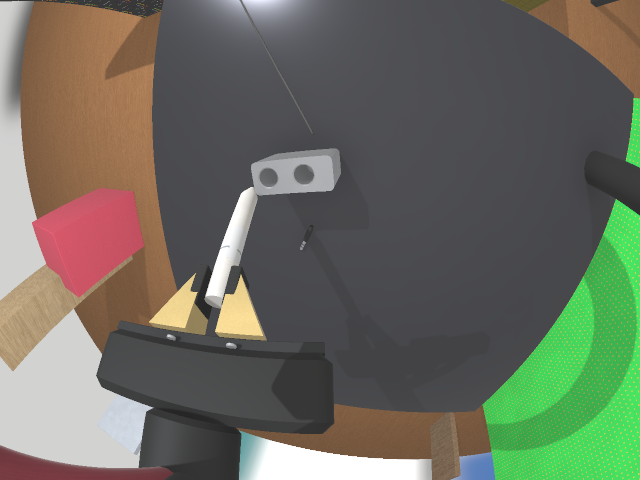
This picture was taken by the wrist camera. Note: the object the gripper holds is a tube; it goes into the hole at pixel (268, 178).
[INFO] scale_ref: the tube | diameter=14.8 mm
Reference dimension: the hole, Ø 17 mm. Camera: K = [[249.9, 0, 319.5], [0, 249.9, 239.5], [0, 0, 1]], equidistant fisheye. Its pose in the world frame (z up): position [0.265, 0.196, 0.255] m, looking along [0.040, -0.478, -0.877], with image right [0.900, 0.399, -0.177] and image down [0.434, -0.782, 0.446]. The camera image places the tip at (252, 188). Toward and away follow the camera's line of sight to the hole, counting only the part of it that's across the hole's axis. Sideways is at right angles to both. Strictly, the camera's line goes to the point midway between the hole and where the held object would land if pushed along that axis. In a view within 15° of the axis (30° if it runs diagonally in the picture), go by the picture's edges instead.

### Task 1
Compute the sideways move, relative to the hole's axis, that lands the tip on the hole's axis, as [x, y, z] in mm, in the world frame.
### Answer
[8.6, 12.3, 0.0]
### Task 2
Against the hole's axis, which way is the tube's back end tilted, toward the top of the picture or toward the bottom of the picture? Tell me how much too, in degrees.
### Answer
22° down
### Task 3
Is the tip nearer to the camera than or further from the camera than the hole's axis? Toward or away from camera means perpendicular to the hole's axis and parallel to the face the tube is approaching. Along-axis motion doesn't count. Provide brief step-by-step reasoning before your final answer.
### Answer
Tip at (252, 188), hole at (268, 178)
Gap along the axis ≈ 6.6 mm
Pushed straight in, it lands at (255, 186)
Its miss has a component of 15.3 px further from the camera
Scale that way ≈ 1.02 px/mm
Offset = 15.3 / 1.02 = 15.0 mm
Answer: Further
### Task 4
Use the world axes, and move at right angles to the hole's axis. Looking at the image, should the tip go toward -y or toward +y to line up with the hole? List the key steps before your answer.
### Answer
Move toward the bottom of the picture ≈ -0.3 mm, along [0.81, -0.59, 0.00]
Move further from the camera ≈ -15.0 mm, along [-0.59, -0.81, 0.00]
y: -0.3 × -0.59 + -15.0 × -0.81 = 12.3 mm
Answer: +y
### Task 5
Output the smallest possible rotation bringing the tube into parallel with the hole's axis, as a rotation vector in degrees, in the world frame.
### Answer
[-14, -17, 0]
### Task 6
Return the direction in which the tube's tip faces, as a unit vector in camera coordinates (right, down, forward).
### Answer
[0.00, -0.72, 0.69]
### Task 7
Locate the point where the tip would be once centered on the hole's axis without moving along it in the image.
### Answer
(265, 179)
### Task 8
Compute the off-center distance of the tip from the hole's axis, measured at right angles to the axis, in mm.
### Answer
15.0
